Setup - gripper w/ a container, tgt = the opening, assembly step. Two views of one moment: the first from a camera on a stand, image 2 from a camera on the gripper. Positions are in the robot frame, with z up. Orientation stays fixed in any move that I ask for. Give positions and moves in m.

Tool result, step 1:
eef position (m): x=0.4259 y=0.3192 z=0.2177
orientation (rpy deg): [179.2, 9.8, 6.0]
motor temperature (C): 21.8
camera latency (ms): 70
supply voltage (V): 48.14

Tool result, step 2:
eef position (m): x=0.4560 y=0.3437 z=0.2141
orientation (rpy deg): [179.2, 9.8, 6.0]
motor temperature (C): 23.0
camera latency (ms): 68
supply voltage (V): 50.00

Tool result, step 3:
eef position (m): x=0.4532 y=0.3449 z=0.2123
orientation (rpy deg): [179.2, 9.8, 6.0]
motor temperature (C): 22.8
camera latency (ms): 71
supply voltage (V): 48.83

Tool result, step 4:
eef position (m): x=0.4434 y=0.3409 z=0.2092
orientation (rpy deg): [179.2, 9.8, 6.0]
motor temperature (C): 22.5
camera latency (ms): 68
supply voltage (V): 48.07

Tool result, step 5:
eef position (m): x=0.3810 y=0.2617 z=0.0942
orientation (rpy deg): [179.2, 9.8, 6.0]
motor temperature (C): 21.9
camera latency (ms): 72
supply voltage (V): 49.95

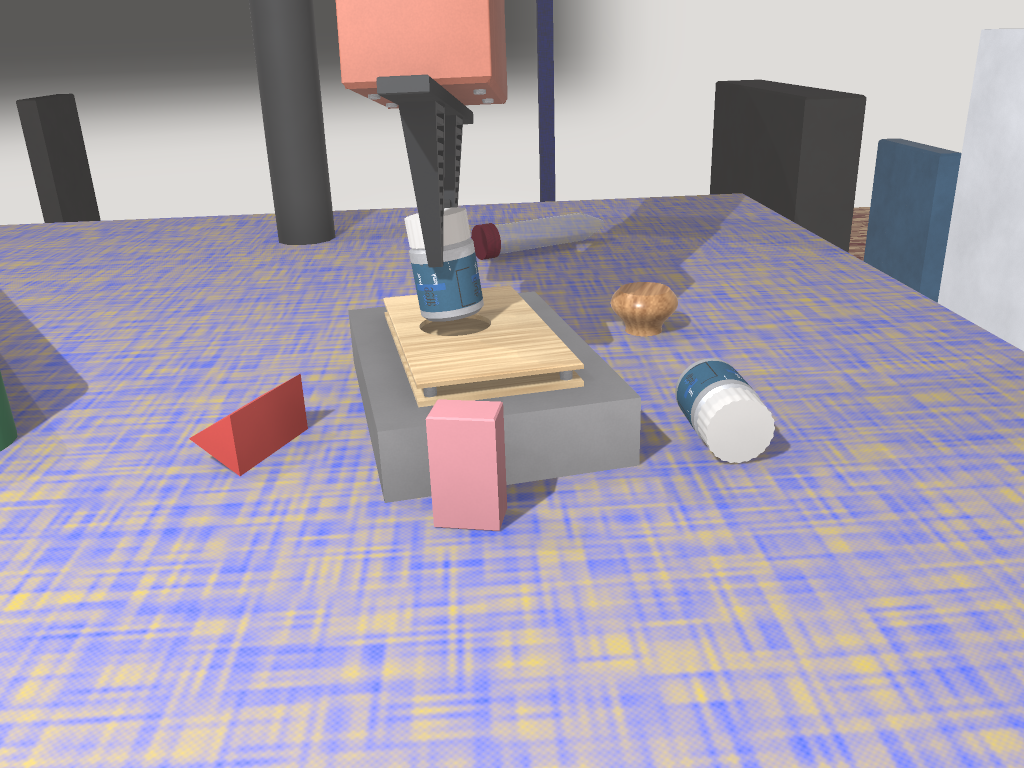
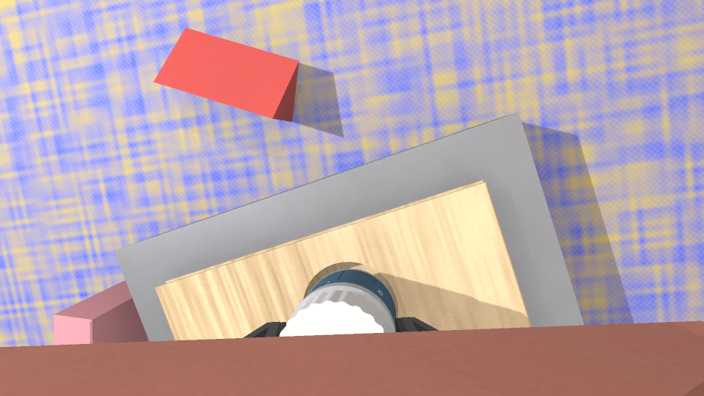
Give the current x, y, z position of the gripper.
x=0.3810 y=0.2617 z=0.0942

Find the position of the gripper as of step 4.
x=0.4434 y=0.3409 z=0.2092

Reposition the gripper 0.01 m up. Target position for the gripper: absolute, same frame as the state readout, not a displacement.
x=0.3810 y=0.2617 z=0.1042
